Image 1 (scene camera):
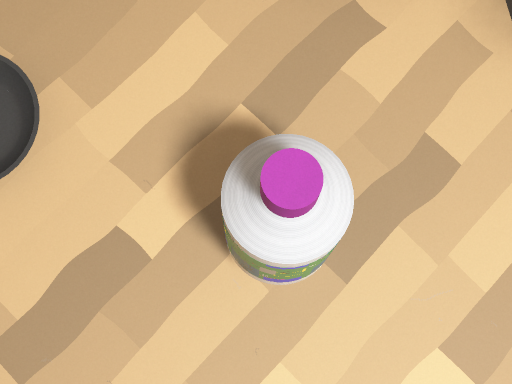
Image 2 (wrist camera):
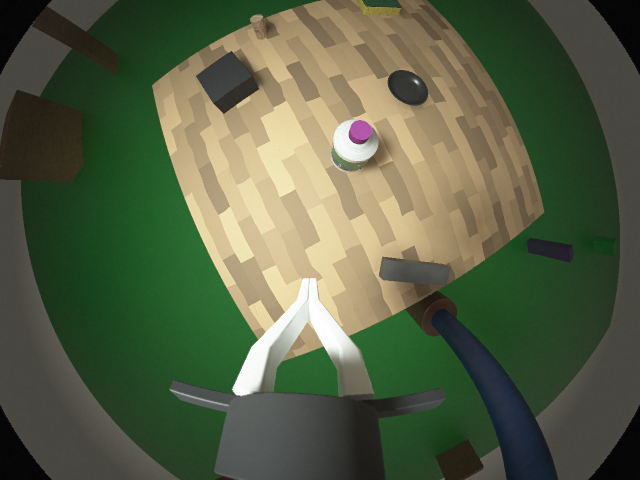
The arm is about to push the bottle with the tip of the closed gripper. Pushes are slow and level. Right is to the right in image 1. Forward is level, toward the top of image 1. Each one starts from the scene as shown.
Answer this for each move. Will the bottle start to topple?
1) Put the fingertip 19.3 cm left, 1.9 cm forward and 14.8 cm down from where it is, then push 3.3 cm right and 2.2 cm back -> Yes
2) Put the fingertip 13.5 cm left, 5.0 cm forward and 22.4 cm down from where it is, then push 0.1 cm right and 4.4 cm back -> No
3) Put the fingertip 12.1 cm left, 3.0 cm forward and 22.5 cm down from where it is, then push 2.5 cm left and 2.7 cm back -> No
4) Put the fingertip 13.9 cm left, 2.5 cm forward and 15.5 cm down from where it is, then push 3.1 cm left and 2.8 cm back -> Yes
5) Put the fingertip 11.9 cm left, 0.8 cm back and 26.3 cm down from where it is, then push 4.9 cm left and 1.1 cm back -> No
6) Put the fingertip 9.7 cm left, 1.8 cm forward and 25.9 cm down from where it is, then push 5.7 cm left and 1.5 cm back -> No
